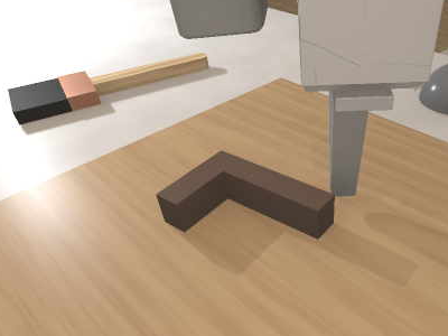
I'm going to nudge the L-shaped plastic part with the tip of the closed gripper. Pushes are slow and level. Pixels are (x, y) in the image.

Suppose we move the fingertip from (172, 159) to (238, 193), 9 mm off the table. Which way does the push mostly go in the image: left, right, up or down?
right

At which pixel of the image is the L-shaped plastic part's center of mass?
(244, 193)

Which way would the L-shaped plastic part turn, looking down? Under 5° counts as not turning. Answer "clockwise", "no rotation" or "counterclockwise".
no rotation
